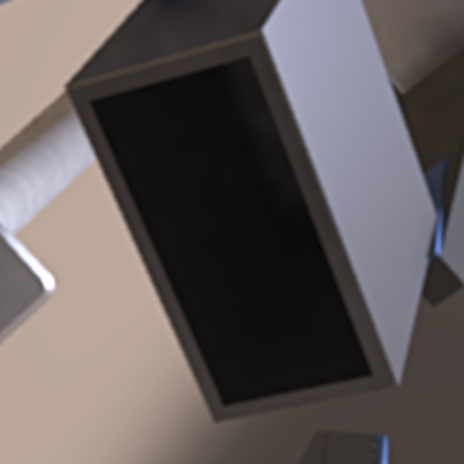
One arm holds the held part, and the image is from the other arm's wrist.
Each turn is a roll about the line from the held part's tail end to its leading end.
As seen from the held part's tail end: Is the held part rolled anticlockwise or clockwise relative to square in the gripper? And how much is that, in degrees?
22° anticlockwise

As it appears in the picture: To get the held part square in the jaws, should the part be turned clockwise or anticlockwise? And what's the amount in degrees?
22° anticlockwise
